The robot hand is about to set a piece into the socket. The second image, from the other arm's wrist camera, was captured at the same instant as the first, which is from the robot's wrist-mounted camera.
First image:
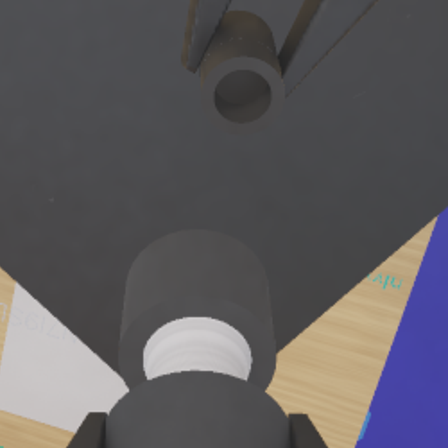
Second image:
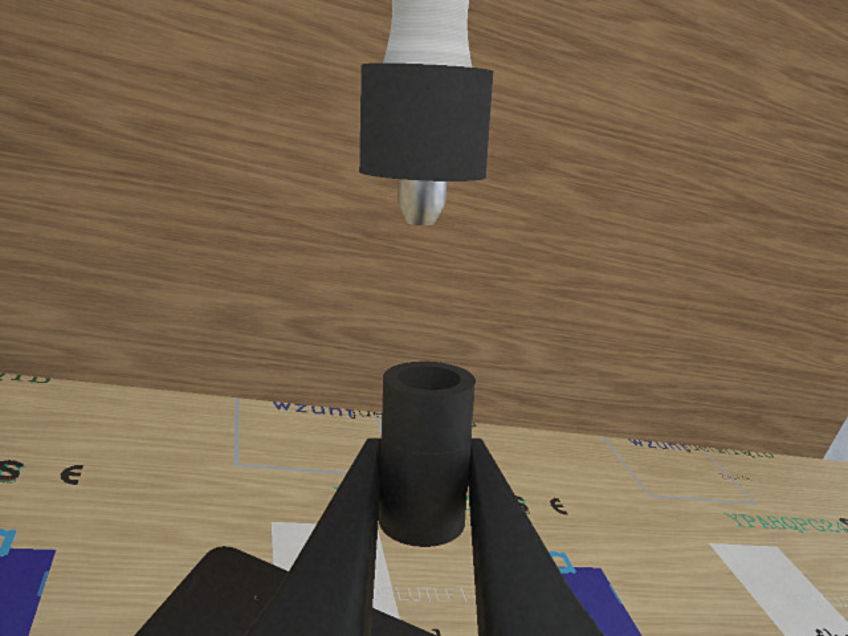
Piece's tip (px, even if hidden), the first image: [197, 261]
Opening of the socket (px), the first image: [242, 96]
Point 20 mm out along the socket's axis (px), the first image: [248, 145]
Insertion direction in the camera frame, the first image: [0.03, -0.49, 0.87]
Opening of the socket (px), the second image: [429, 377]
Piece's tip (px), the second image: [420, 223]
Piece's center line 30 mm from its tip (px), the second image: [428, 48]
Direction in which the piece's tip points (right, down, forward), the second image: [-0.05, 0.96, 0.29]
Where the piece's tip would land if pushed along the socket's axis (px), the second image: [415, 334]
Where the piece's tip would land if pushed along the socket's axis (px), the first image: [196, 200]
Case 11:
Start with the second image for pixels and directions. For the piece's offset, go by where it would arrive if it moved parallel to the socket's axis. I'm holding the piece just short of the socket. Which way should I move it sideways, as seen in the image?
Right.
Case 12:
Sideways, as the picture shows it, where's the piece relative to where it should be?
Too far left
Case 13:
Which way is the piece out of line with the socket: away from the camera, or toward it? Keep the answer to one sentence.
It is out of line away from the camera.
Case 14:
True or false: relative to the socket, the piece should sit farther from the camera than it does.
False
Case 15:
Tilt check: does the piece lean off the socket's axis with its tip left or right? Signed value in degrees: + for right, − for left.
0
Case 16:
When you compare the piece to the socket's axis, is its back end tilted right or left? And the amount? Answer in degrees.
0 deg
